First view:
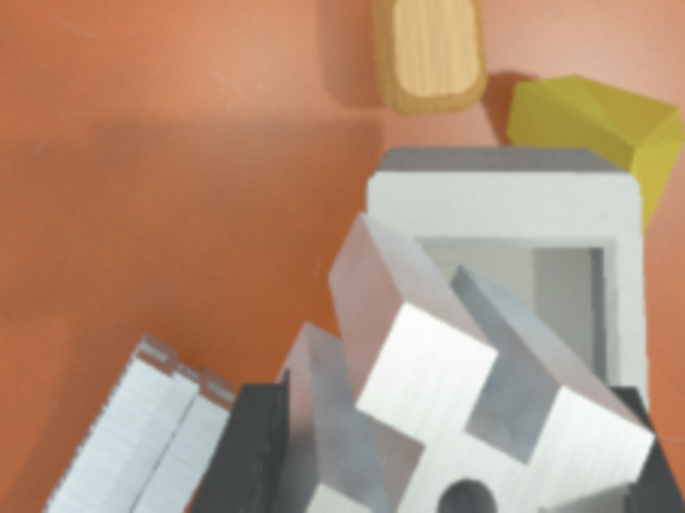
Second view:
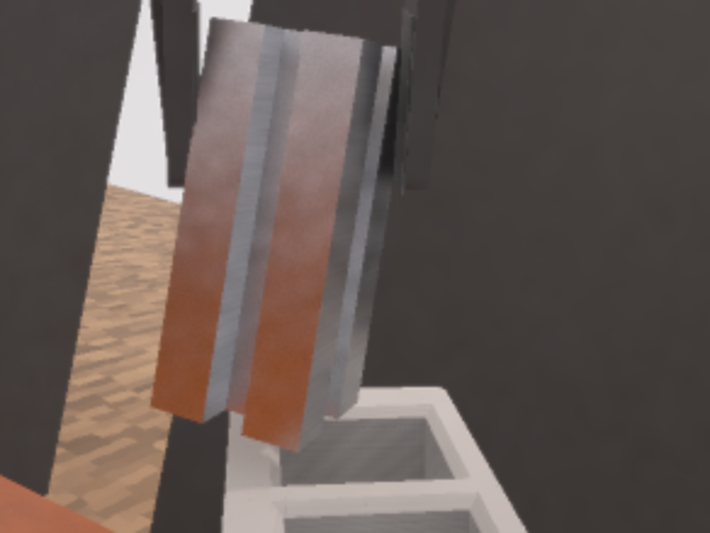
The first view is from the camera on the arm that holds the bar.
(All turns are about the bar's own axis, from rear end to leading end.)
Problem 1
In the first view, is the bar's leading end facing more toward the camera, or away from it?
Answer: Away
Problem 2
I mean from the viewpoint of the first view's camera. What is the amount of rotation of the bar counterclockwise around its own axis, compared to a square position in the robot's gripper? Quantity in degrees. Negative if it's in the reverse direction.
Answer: -27
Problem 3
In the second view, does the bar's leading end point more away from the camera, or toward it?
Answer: Away
